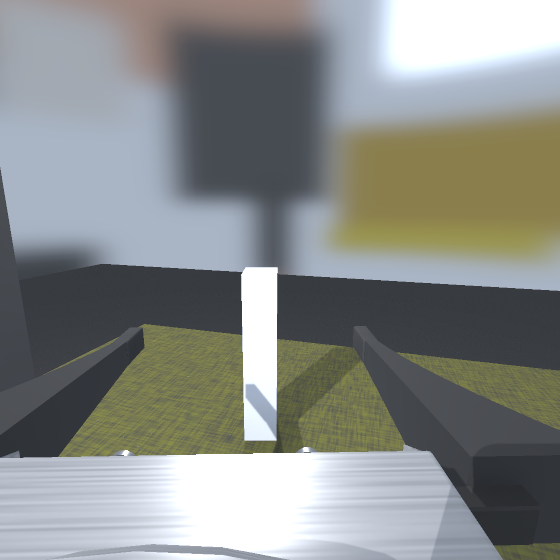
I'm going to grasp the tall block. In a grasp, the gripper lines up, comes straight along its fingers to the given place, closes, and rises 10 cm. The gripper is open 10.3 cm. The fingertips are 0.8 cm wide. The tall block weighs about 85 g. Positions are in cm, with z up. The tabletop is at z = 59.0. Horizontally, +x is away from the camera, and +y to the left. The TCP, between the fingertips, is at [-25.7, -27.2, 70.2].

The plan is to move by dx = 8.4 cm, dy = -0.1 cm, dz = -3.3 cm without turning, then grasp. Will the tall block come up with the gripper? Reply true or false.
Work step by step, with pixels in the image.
Open fingertips: [192, 336] and [327, 335]
Their height above the table: 7.8 cm
Way in: clear.
The fingers overlap it by 1.6 cm from their tips.
Width at the pads: 2.4 cm
Once gripped, the pads press on it head-on.
Weight: about 85 g
Center of mass: [261, 353]
The pads can hold that.
Answer: true

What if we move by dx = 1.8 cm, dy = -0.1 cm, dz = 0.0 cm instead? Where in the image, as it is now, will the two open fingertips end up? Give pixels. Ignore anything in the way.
[159, 324] and [348, 324]

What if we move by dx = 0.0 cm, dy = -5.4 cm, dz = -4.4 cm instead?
[255, 419] and [451, 416]

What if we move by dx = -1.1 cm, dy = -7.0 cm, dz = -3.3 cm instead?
[287, 411] and [498, 408]

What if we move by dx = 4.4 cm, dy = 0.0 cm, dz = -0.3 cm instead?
[173, 315] and [337, 314]

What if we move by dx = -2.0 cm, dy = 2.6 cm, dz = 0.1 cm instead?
[63, 352] and [302, 350]

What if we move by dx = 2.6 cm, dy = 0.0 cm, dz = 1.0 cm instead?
[161, 303] and [344, 303]

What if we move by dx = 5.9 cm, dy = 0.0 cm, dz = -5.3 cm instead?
[184, 376] and [331, 375]

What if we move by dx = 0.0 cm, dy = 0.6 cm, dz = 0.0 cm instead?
[132, 337] and [341, 336]
